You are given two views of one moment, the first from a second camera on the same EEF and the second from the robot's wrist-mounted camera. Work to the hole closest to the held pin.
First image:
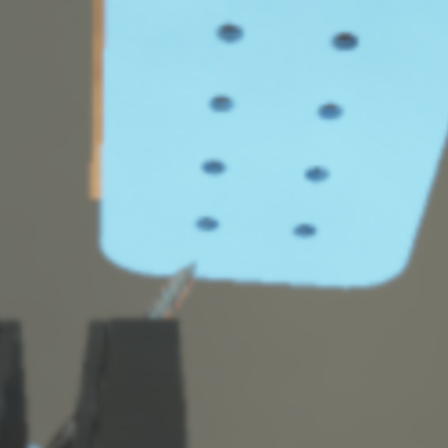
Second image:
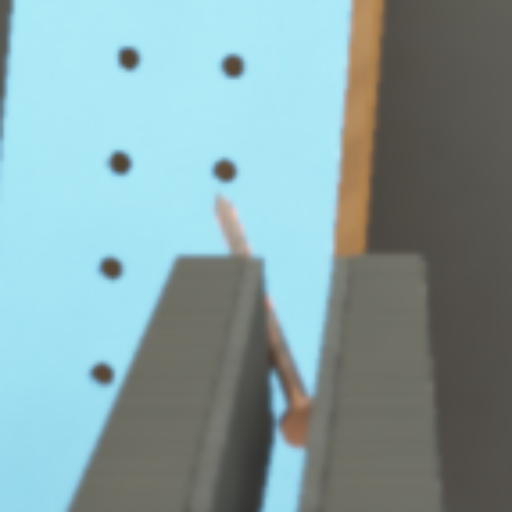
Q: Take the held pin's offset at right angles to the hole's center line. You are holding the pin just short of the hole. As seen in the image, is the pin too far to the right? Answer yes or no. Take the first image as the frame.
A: No
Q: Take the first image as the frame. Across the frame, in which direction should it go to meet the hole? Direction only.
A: right
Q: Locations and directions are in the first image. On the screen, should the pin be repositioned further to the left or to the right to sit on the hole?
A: It should be repositioned further to the right.
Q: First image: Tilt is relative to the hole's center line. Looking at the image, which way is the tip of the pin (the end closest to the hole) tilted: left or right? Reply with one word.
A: right
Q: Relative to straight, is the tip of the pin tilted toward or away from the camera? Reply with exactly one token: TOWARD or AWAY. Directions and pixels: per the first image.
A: AWAY
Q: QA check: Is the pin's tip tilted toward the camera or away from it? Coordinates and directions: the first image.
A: The tip is tilted 26° away from the camera.
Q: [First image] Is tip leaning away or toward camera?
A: away
